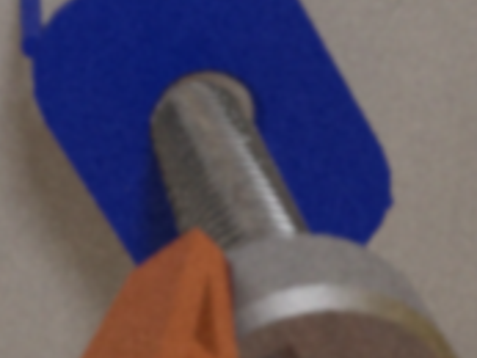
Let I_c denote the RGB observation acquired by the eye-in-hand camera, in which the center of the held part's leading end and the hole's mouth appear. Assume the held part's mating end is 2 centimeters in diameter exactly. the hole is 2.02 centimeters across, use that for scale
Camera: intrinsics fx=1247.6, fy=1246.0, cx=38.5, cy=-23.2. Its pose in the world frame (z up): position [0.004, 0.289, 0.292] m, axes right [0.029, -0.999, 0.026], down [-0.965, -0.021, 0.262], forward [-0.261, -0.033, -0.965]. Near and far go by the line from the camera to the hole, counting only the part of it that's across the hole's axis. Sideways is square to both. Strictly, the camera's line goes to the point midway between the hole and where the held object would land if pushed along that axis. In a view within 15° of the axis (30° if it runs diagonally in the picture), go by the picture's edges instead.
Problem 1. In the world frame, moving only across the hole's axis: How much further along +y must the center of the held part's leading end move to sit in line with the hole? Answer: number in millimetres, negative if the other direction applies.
-1.9
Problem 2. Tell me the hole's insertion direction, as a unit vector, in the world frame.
[0.00, 0.00, -1.00]
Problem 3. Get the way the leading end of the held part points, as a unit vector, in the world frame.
[0.00, 0.00, -1.00]
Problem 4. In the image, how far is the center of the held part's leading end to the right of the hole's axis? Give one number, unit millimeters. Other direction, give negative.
-1.7
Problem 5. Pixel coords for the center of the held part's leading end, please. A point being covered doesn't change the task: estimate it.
(198, 125)
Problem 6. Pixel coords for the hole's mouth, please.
(206, 123)
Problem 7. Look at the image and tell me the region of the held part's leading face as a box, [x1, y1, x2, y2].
[153, 83, 243, 167]
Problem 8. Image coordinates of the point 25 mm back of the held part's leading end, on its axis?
(219, 178)
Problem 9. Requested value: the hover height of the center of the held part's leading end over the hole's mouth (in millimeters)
1.9
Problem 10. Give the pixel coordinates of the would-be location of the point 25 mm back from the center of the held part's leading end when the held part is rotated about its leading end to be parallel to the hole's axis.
(219, 177)
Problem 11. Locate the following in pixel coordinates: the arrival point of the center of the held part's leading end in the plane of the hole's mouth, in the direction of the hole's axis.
(197, 122)
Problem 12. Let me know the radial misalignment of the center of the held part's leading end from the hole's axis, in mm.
2.0
